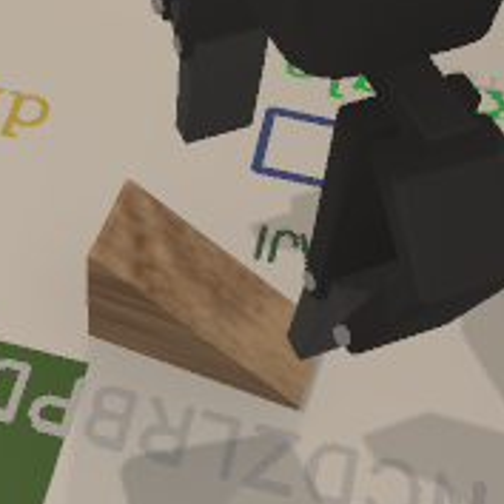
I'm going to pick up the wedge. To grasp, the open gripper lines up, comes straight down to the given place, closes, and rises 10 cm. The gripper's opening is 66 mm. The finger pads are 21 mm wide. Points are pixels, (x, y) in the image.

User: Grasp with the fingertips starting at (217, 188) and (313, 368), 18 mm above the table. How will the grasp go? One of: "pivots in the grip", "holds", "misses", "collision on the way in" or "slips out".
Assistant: slips out
